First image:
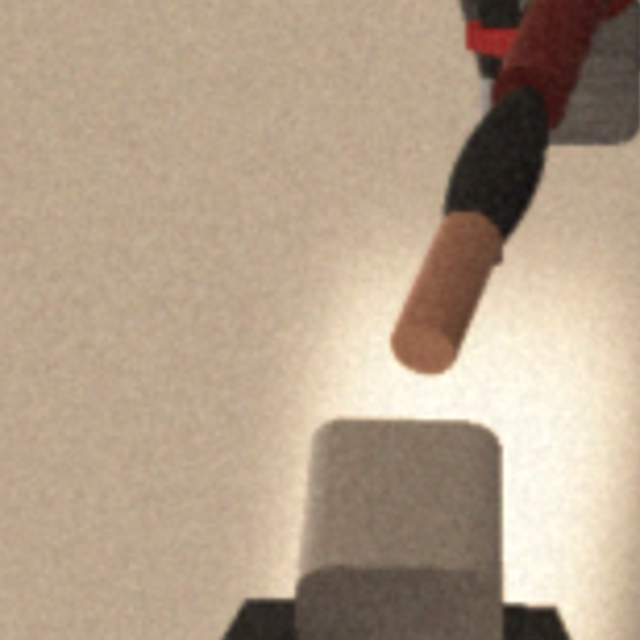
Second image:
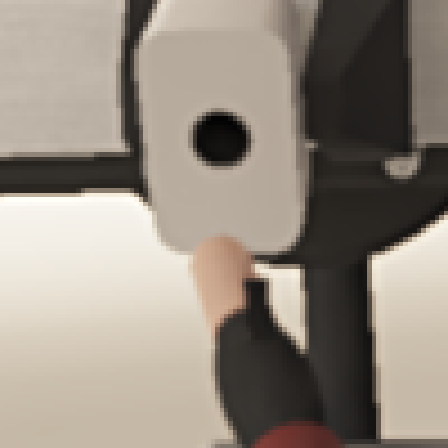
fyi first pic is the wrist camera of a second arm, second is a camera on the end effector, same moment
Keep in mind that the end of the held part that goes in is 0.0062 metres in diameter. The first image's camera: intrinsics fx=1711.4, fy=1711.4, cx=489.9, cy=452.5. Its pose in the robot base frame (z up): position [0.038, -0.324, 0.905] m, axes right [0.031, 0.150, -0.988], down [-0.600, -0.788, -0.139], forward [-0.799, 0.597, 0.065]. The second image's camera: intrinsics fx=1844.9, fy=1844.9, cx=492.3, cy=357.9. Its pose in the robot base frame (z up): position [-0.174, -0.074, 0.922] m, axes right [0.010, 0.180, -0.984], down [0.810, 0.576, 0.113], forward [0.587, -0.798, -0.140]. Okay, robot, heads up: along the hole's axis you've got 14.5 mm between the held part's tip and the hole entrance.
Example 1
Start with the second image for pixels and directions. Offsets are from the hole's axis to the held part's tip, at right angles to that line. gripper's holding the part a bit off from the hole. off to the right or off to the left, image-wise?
to the right
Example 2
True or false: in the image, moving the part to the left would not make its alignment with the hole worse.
True
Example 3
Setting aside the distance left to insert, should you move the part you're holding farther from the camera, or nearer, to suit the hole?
Nearer
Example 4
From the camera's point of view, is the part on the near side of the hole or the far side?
The far side.
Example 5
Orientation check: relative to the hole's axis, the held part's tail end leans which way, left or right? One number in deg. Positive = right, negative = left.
14
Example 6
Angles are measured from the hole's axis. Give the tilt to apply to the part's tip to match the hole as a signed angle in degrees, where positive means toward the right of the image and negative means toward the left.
+14°
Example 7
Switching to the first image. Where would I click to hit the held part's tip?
(422, 350)
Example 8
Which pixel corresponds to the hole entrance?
(408, 530)
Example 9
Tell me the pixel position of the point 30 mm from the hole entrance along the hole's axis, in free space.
(418, 307)
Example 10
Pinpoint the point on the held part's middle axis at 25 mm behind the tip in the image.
(492, 186)
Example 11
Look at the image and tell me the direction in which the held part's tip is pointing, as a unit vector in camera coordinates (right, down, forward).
[-0.24, 0.68, -0.69]
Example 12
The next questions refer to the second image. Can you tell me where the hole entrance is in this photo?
(220, 139)
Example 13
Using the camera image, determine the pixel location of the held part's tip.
(220, 263)
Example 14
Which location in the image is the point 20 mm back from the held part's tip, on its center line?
(254, 354)
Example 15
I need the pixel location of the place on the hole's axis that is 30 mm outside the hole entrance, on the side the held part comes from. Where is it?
(186, 253)
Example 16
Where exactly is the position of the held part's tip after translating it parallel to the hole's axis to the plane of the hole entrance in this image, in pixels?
(234, 209)
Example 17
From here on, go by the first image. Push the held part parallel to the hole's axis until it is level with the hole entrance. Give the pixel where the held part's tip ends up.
(417, 465)
